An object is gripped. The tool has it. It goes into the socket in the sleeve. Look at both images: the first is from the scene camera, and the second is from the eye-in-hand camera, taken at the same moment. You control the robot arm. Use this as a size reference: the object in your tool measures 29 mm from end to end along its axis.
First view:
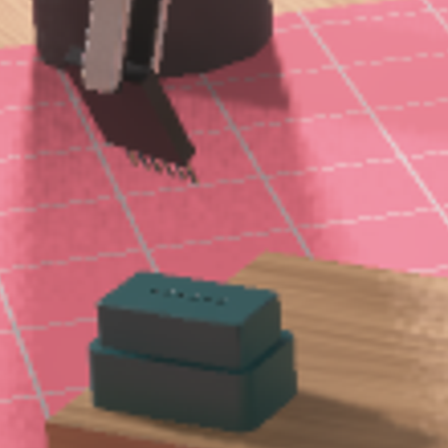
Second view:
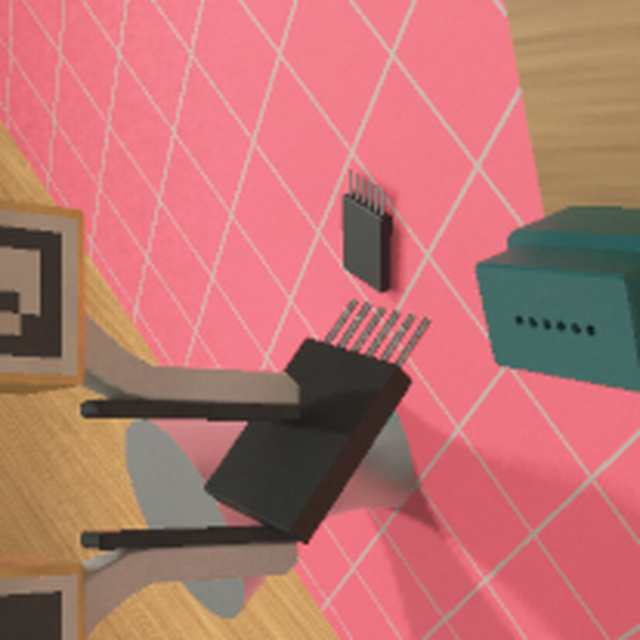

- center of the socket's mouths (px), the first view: (187, 296)
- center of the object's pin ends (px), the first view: (165, 173)
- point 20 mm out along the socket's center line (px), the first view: (180, 184)
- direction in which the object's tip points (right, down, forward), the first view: [0.23, 0.65, 0.73]
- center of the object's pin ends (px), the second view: (390, 309)
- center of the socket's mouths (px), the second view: (553, 325)
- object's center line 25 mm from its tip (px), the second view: (274, 484)
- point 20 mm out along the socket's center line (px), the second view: (430, 386)
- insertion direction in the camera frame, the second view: [0.77, -0.40, 0.49]
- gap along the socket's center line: 18 mm
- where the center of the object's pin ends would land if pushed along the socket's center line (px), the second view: (501, 261)
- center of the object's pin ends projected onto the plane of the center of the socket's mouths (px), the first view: (172, 272)
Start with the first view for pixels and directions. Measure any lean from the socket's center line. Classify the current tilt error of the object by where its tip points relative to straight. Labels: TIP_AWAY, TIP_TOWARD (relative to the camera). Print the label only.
TIP_AWAY
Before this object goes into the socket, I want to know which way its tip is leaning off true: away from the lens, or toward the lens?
Away from the lens
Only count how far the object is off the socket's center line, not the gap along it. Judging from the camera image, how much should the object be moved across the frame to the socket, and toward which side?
2 mm toward the right
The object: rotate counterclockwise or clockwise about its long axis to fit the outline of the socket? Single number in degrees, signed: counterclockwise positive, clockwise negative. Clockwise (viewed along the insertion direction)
9
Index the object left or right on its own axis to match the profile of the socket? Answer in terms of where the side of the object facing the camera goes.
right
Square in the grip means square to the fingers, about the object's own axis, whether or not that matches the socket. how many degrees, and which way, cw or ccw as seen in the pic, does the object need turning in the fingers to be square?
29° ccw
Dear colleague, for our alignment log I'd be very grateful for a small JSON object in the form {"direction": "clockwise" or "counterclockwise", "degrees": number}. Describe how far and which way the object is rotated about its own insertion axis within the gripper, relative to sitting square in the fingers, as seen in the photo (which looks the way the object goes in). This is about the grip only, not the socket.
{"direction": "clockwise", "degrees": 29}
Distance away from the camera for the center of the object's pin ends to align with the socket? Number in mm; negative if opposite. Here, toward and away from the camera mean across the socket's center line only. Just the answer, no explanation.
-11
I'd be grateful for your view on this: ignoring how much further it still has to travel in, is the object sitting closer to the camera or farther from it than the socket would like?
farther
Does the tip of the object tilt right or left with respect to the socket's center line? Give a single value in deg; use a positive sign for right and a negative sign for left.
16
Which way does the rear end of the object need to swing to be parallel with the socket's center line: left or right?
right
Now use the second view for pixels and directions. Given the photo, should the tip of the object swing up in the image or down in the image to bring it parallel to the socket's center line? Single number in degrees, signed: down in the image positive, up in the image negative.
30
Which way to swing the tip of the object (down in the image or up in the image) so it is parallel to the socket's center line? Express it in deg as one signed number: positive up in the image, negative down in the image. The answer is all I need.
-30
